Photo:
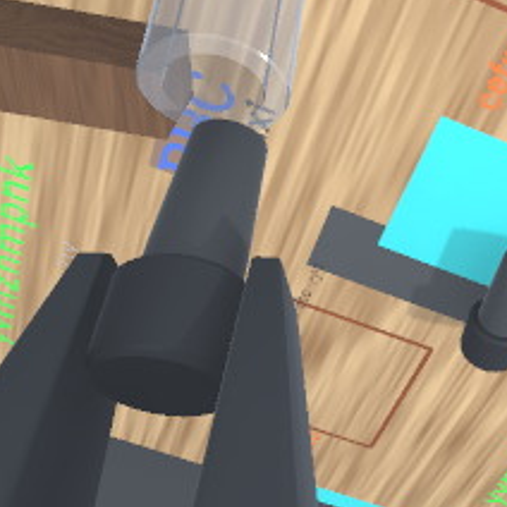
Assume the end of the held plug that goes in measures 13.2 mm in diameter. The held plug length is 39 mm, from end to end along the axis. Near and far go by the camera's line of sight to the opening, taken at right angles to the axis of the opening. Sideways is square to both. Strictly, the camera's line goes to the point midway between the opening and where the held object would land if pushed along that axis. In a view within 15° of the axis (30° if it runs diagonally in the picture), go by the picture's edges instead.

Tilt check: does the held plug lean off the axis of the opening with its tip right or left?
Right

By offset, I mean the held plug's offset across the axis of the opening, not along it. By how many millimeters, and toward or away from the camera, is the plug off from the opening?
9.2 mm away from the camera.

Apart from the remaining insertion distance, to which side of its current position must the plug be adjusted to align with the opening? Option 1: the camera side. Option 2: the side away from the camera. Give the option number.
1

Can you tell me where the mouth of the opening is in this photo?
x=213, y=89

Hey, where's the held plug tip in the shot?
x=229, y=144

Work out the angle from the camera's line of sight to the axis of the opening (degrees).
49 degrees

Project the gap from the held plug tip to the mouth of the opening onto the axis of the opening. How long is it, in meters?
0.0018 m

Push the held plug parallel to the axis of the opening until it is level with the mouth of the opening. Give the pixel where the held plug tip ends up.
x=230, y=134
